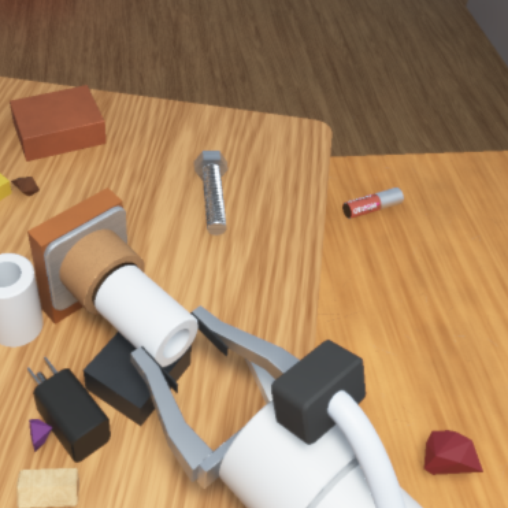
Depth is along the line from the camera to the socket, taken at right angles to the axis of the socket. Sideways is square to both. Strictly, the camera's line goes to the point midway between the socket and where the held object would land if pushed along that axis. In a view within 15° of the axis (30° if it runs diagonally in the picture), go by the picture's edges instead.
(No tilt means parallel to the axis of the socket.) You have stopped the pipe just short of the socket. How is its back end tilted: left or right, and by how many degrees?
Right, 3°
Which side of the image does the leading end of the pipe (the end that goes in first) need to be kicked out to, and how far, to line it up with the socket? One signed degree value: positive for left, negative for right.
-3°
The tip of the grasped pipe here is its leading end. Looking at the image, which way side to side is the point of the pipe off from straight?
Left
